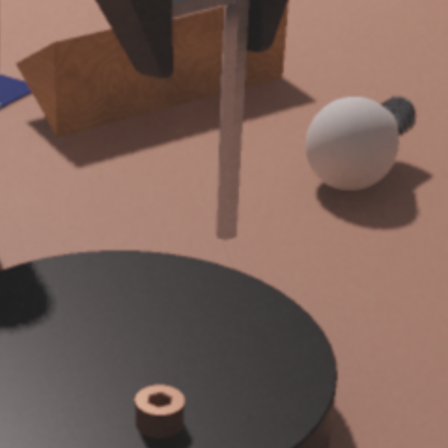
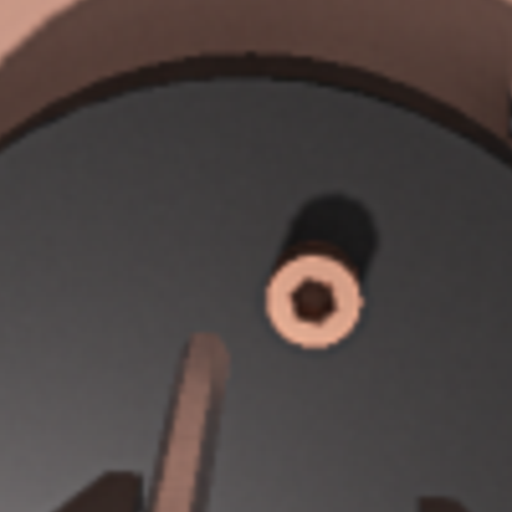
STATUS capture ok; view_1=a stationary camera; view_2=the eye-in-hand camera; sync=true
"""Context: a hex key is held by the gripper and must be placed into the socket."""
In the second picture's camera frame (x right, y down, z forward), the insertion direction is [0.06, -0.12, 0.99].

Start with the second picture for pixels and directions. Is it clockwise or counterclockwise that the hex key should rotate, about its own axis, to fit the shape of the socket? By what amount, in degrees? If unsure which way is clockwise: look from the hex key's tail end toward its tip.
Can't tell exactly from this view: probably between 20 degrees clockwise and 9 degrees counterclockwise. I'd look again from closer, or from another side.

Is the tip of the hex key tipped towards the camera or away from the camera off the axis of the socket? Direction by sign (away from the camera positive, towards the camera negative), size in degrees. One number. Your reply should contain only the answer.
0

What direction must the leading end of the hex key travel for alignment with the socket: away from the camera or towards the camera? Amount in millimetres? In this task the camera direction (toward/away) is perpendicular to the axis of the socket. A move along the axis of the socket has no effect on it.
Away, 6 mm

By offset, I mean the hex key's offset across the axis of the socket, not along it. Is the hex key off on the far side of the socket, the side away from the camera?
No

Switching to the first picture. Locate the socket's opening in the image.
(159, 399)

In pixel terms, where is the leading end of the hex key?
(225, 235)

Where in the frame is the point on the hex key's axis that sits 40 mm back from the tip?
(235, 24)

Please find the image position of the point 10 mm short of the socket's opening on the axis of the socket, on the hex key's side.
(160, 359)

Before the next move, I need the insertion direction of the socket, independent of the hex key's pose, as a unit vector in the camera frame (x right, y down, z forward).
[0.02, 0.79, 0.61]

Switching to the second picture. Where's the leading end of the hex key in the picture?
(205, 353)

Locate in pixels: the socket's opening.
(313, 301)

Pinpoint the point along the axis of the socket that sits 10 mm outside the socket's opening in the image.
(313, 330)

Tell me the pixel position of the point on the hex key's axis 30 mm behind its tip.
(178, 498)

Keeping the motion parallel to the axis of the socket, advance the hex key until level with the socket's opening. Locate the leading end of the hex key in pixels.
(228, 236)

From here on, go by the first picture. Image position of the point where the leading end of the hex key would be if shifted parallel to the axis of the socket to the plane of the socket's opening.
(216, 399)
